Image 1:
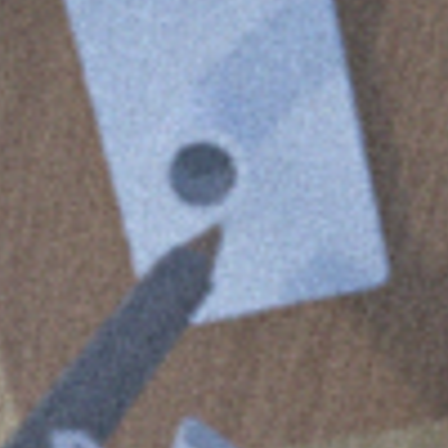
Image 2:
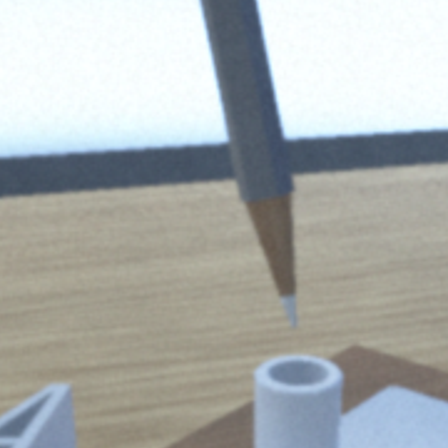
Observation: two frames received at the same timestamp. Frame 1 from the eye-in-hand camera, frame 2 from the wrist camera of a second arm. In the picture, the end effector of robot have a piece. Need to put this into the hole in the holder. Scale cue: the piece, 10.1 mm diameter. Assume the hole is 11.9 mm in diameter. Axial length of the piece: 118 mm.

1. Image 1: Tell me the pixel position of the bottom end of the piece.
(225, 220)

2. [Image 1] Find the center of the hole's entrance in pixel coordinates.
(202, 174)

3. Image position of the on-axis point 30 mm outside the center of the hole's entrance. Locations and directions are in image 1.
(196, 224)

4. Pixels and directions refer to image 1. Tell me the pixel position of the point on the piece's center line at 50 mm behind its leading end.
(129, 346)

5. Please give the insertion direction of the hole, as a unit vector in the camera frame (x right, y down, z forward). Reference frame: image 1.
[0.19, -0.34, 0.92]

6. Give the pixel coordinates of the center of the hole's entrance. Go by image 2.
(298, 372)

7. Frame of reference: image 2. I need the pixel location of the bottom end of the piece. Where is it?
(294, 327)

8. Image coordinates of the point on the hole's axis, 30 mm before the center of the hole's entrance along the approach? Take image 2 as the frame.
(300, 222)

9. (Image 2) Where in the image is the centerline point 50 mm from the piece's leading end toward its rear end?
(238, 48)

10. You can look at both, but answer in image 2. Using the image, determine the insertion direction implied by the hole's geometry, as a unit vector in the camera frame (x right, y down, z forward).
[0.00, 0.94, 0.35]

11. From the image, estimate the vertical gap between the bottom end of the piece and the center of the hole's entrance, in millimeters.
12 mm

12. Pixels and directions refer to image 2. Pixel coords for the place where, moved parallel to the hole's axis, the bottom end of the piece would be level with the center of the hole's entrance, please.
(293, 386)

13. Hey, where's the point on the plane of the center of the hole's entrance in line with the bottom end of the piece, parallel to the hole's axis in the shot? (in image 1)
(226, 200)

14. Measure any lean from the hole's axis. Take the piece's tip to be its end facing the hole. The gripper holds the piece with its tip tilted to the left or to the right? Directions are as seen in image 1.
The tip is tilted to the right.

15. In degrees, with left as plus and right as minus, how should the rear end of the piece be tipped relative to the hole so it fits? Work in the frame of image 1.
-14°

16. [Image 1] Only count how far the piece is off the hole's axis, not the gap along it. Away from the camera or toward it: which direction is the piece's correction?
Toward the camera.

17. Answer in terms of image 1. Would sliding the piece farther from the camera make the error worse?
Yes

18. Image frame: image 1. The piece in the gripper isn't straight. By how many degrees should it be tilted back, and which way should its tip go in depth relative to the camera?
5°, tip away from the camera

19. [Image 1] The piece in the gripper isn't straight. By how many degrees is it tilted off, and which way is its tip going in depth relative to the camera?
5°, tip toward the camera

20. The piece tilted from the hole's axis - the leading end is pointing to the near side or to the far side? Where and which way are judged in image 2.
Near side

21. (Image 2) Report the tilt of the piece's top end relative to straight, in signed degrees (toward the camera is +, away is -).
-8°

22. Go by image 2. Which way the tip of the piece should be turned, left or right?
It should be turned to the left.

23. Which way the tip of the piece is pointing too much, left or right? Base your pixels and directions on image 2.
It points too much to the right.
